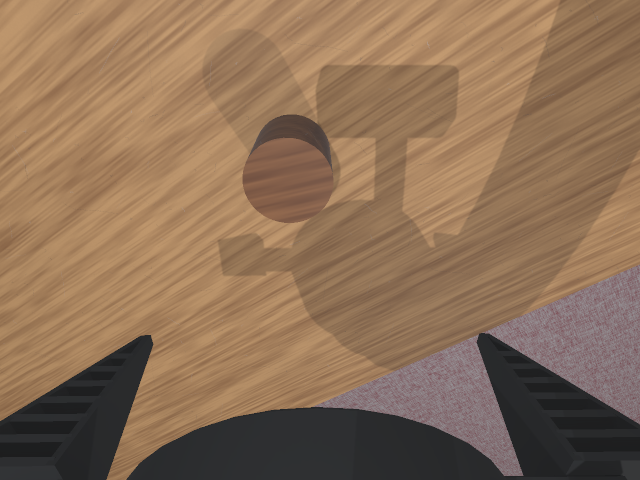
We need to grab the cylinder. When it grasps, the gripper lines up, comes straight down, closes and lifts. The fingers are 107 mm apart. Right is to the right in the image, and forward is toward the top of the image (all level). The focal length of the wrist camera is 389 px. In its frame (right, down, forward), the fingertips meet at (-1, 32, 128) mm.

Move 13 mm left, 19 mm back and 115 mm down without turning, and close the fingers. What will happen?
The fingers miss it, and close on air.

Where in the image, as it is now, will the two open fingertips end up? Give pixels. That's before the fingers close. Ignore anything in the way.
(204, 224) and (381, 224)

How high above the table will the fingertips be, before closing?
37 mm

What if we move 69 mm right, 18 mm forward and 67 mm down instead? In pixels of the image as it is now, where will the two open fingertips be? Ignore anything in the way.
(350, 202) and (583, 201)

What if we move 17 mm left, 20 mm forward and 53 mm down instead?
(144, 212) and (401, 211)

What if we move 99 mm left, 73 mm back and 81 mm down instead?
(61, 333) and (240, 332)

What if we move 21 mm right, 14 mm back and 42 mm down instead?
(241, 293) and (485, 292)

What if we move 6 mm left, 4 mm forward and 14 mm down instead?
(147, 301) and (449, 300)

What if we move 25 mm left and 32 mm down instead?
(118, 281) and (386, 280)

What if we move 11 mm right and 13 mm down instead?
(196, 312) and (495, 311)

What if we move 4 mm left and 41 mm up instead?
(71, 466) and (522, 462)
